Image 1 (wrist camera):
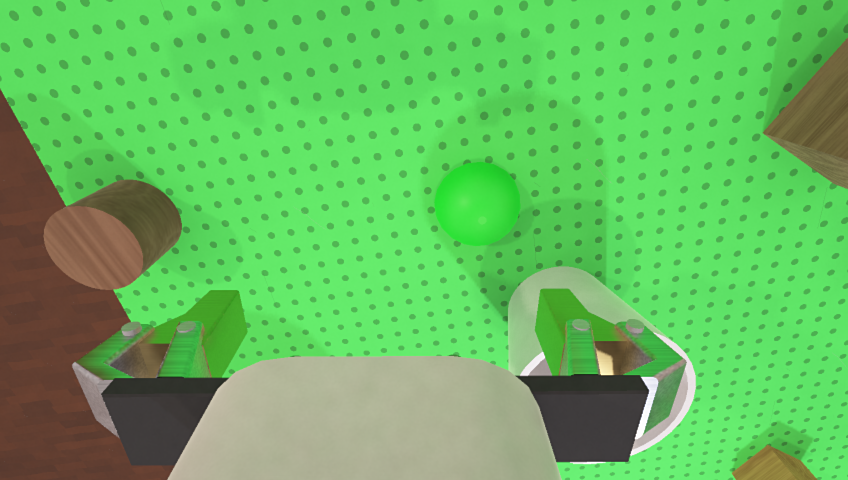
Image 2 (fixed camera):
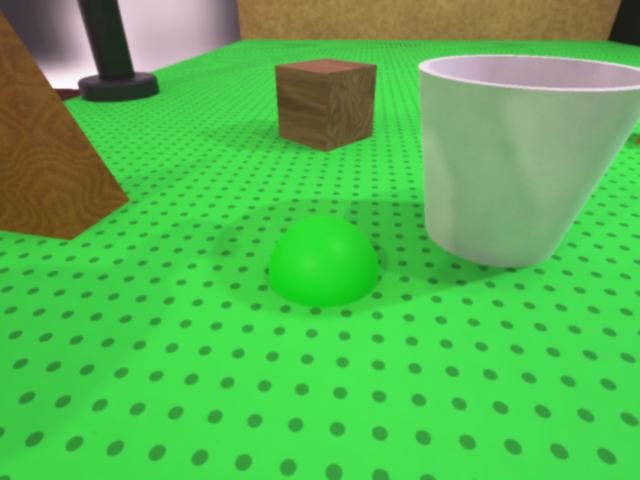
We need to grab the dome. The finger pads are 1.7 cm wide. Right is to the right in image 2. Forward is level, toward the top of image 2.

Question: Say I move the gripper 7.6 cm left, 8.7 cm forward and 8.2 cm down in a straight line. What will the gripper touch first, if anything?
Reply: Nothing
